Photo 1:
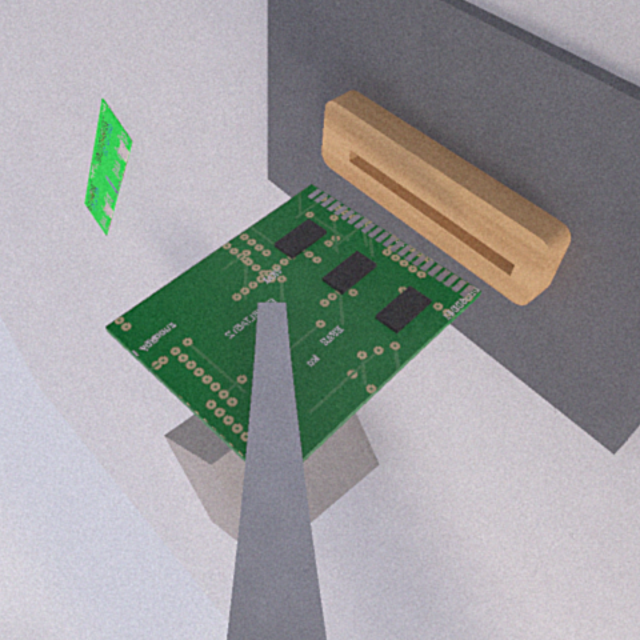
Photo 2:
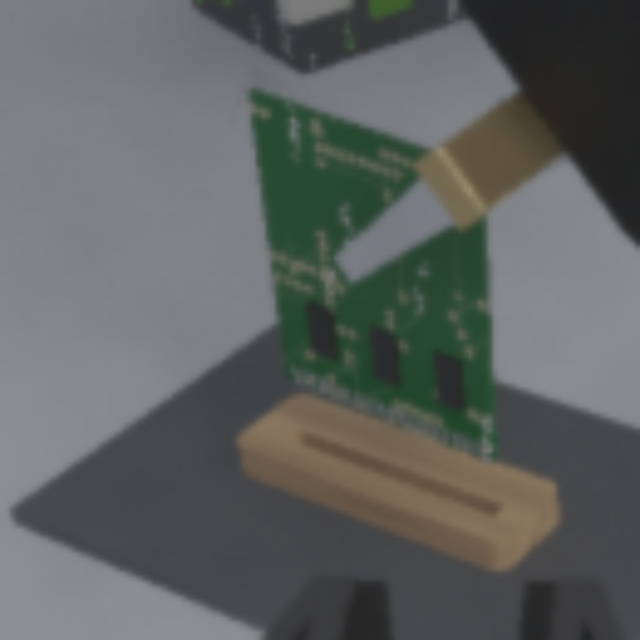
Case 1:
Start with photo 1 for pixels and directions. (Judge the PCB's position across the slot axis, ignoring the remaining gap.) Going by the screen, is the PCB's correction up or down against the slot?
The correction is up on the screen.
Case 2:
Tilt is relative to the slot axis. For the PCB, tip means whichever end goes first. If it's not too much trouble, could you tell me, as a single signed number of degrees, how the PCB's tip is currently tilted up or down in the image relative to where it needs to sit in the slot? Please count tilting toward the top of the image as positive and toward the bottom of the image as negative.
+4°
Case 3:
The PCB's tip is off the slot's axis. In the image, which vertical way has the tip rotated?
Up
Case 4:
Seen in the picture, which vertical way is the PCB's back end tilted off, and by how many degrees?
Down, 4°
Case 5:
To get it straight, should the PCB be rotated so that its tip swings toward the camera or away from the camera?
Toward the camera
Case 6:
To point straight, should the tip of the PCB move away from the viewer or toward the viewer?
toward
